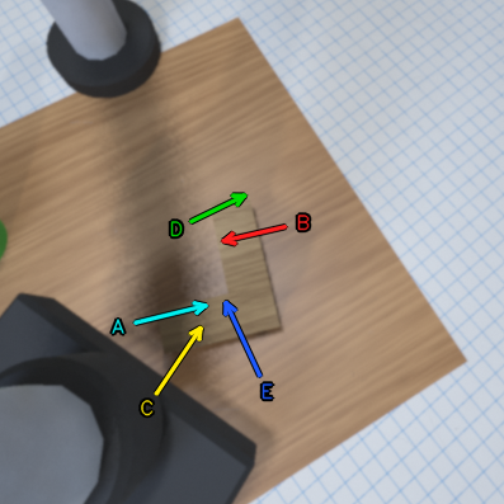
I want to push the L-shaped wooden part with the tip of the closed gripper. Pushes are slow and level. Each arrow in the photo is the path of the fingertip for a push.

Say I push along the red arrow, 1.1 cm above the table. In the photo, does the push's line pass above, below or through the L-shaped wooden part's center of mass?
Above it

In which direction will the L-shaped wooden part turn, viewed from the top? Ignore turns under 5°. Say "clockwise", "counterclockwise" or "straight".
counterclockwise
